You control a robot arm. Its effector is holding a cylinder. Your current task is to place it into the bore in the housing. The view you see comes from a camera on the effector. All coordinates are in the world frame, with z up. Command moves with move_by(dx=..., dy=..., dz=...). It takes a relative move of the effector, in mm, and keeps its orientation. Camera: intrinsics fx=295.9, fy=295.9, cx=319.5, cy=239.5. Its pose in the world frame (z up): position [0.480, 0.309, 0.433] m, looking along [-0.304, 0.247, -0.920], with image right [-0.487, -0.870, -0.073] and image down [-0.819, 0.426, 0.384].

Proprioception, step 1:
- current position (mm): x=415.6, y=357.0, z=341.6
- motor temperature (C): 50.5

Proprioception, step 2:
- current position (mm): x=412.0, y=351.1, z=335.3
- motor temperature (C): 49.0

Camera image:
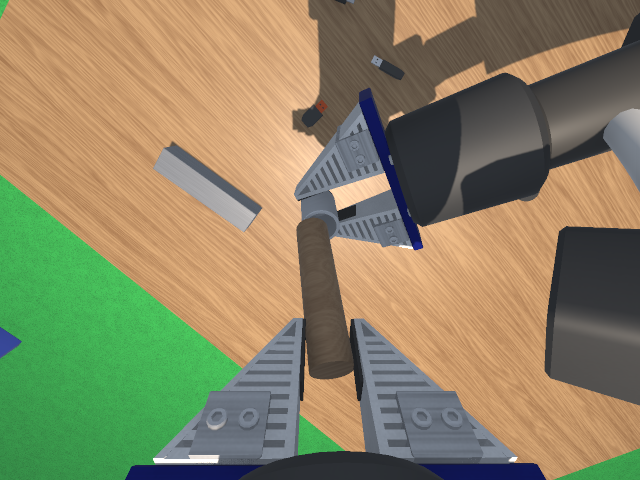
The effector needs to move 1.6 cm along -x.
move_by(dx=-16.0, dy=0.0, dz=0.0)
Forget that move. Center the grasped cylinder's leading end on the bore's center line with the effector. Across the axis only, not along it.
move_by(dx=-2.2, dy=-4.4, dz=-0.6)
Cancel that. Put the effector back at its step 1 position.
move_by(dx=3.6, dy=5.9, dz=6.3)
